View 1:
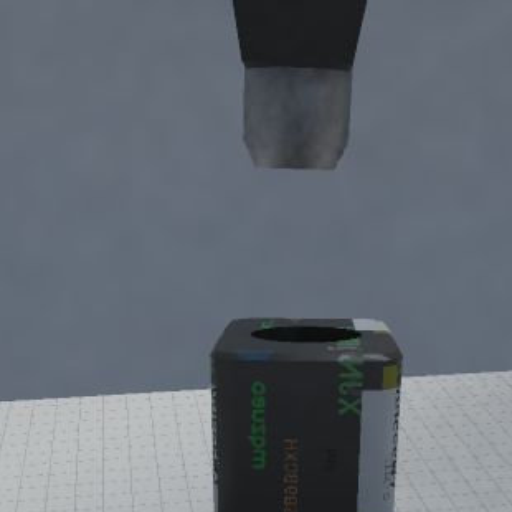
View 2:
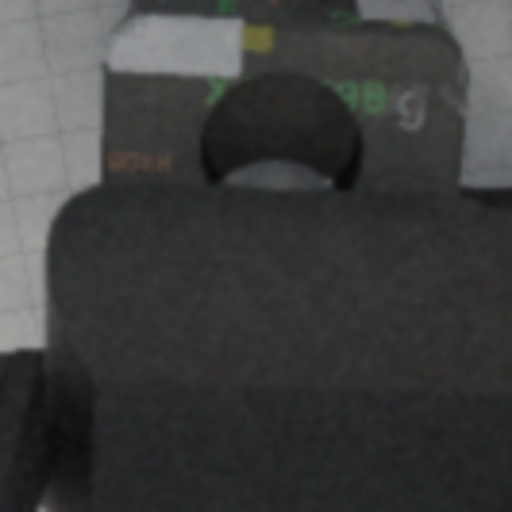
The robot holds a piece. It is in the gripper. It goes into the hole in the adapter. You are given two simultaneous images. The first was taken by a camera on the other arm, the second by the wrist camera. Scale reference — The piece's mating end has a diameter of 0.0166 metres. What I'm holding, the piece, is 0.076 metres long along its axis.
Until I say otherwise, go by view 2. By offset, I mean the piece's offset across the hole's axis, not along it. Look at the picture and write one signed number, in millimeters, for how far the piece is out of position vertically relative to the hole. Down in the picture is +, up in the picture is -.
+2.2 mm
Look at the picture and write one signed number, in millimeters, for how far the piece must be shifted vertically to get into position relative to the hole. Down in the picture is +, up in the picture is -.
-2.2 mm
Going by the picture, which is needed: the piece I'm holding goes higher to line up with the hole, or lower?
higher
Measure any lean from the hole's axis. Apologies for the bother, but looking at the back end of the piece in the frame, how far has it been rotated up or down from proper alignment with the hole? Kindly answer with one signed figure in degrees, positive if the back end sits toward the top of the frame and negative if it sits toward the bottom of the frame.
+2°
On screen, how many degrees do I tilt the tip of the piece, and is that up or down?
2°, up
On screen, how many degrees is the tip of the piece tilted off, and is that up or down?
2°, down
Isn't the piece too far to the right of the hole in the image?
No
